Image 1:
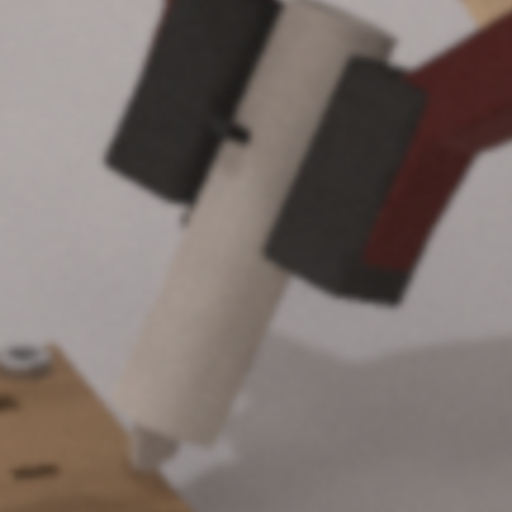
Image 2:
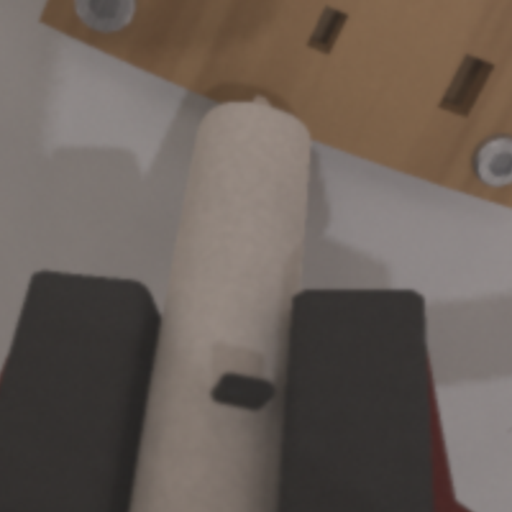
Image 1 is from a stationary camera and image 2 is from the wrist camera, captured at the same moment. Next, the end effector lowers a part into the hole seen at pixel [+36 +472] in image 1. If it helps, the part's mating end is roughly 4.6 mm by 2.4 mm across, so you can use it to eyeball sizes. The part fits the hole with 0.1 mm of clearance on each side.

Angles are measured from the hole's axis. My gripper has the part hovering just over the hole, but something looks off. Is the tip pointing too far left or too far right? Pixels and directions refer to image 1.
Too far left.

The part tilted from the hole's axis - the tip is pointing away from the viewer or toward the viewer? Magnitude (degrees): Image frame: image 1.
toward, 12 degrees

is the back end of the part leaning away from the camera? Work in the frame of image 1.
yes

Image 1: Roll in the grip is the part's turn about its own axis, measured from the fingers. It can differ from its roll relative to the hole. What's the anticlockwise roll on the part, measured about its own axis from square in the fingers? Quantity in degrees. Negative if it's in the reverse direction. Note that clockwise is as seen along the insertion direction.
-24
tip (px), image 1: x=141, y=468
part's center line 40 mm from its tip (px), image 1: x=304, y=104
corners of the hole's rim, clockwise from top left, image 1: x=9, y=469, x=54, y=463, x=63, y=474, x=17, y=480
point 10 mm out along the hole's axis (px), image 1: x=38, y=380
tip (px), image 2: x=258, y=102
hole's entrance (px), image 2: x=327, y=30
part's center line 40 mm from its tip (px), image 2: x=211, y=474
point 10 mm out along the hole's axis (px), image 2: x=337, y=66
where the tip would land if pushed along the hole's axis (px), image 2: x=258, y=100
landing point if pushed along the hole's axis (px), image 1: x=141, y=473
